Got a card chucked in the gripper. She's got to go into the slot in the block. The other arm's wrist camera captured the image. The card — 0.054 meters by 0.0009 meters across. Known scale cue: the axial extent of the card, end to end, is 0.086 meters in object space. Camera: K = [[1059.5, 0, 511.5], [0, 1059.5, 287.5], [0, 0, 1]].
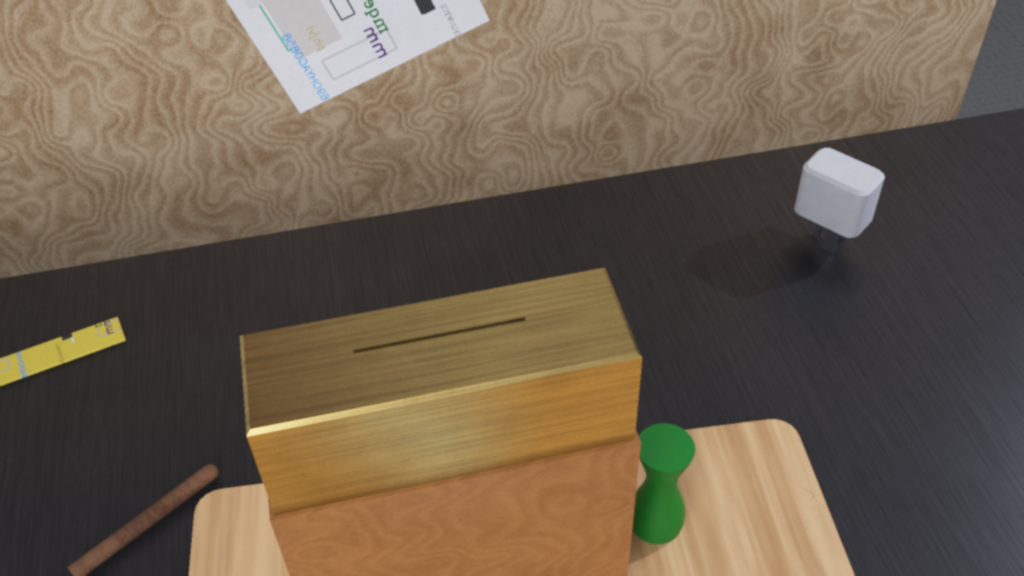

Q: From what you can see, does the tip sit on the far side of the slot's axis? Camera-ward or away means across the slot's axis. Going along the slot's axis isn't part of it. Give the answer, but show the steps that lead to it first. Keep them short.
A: Tip at (393,67), slot at (440,335)
Gap along the axis ≈ 92.6 mm
Pushed straight in, it lands at (425,312)
Its miss has a component of 24.2 px away from the camera
Scale that way ≈ 2.34 px/mm
Offset = 24.2 / 2.34 = 10.3 mm
=> yes
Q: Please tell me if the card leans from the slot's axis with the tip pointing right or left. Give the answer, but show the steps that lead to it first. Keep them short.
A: Tip at (393,67)
10 mm back along its center line: (375,34)
If it were straight, that would be at (389,33)
The difference has a component of 13.9 px left
At about 4.03 px/mm, that's 13.9 / 4.03 = 3.4 mm
Its back end leans asin(3.4 / 10) = 20° that way, so its tip points right
=> right
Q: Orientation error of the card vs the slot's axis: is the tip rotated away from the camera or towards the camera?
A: towards
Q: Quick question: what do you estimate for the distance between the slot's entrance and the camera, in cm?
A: 33.1 cm
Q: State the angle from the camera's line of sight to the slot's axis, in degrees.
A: 42°
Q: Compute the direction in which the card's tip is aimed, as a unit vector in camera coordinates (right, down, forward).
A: [0.38, 0.67, 0.64]
